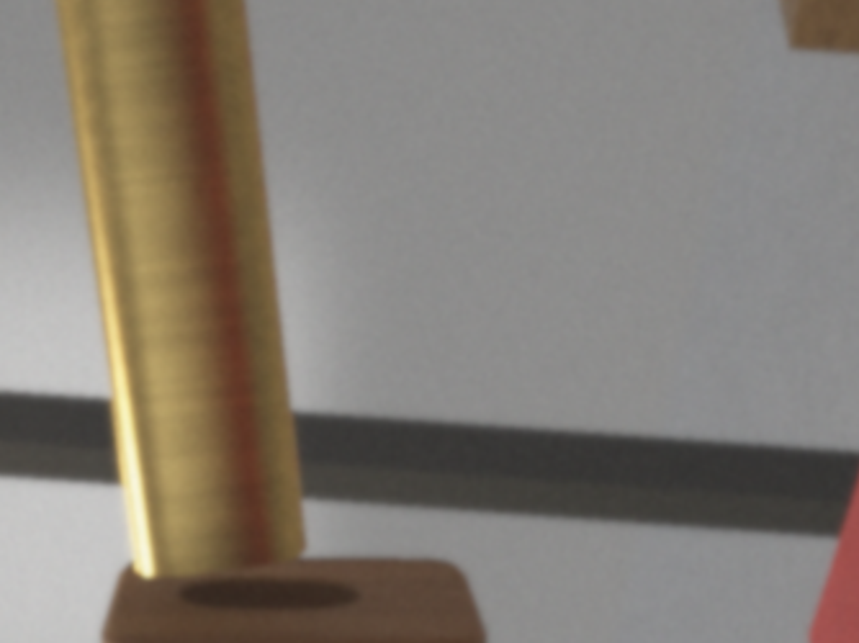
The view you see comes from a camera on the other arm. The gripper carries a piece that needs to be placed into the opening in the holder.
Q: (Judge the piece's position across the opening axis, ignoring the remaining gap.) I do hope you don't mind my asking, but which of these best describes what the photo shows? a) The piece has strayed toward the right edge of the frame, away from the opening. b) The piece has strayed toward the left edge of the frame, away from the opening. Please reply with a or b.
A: b
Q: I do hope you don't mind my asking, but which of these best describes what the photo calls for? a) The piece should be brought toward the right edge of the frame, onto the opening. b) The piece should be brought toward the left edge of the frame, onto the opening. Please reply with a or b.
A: a
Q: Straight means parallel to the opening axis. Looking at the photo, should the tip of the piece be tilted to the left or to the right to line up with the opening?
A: To the left.
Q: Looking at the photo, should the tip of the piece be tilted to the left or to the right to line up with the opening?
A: To the left.
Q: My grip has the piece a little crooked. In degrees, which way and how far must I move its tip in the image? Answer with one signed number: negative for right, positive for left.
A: 7°
